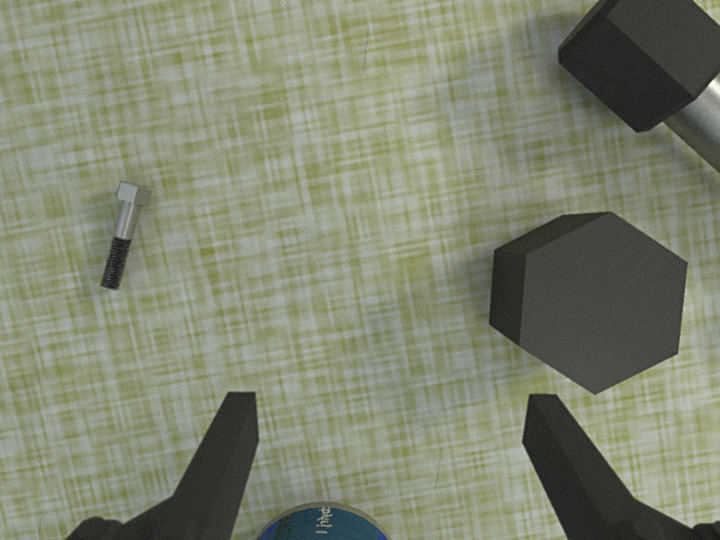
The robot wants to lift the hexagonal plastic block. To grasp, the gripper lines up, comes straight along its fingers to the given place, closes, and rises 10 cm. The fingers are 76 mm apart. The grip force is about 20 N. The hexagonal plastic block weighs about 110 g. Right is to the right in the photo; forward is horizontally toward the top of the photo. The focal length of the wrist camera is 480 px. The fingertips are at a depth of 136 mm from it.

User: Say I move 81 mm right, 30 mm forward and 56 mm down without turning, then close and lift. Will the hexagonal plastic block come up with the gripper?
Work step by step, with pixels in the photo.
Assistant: Open fingertips: [489, 288] and [681, 289]
Their height above the table: 27 mm
Way in: clear.
The fingers overlap it by 17 mm from their tips.
Width at the pads: 59 mm
Once gripped, the pads press on it head-on.
Weight: about 110 g
Center of mass: [577, 296]
The pads can hold that.
Answer: Yes
